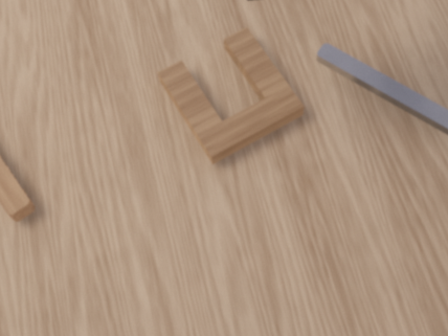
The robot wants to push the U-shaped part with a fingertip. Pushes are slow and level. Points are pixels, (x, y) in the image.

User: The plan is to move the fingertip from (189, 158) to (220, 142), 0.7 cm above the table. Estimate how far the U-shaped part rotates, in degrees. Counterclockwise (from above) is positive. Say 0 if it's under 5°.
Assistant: 13
